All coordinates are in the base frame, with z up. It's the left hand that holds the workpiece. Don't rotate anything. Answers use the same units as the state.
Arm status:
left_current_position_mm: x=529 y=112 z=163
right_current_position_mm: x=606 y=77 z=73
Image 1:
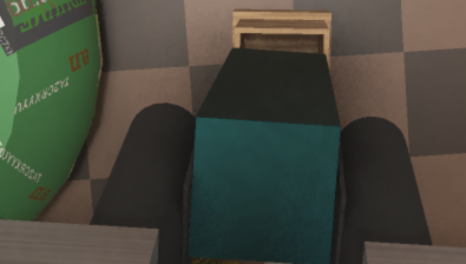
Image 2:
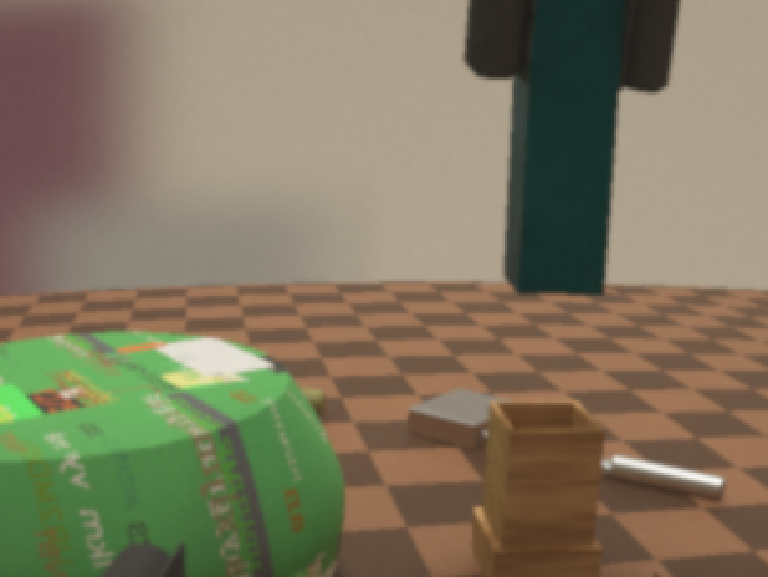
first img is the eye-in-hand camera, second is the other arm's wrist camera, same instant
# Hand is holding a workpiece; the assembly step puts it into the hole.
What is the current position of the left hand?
x=529 y=112 z=163
